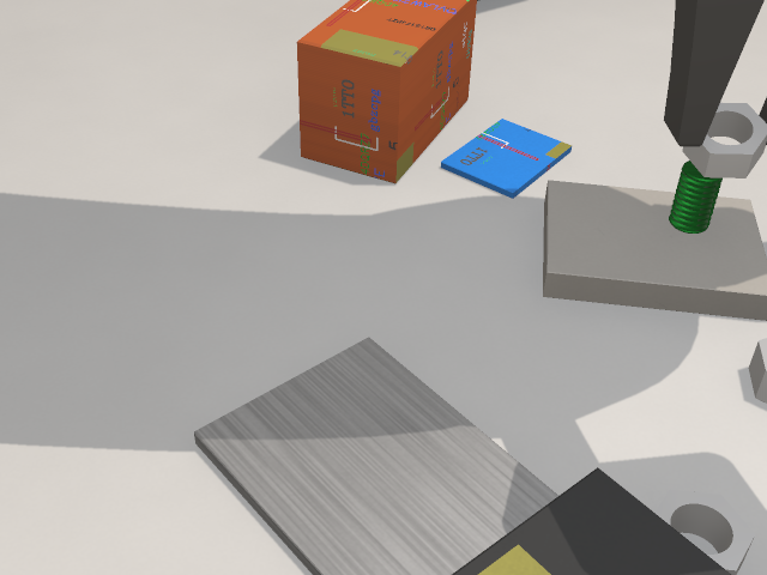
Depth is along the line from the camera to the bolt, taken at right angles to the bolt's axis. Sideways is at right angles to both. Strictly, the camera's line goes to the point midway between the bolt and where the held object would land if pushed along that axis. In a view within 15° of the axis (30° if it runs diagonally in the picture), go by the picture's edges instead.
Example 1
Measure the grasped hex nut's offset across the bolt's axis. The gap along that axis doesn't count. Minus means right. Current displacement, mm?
-3.2 mm

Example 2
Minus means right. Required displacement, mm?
3.2 mm

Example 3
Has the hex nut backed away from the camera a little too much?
Yes

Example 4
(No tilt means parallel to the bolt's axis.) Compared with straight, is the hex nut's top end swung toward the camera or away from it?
The top end is swung toward the camera.

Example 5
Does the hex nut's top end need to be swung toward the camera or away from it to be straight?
The top end needs to be swung away from the camera.

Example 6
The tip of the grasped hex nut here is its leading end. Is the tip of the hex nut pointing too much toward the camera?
No
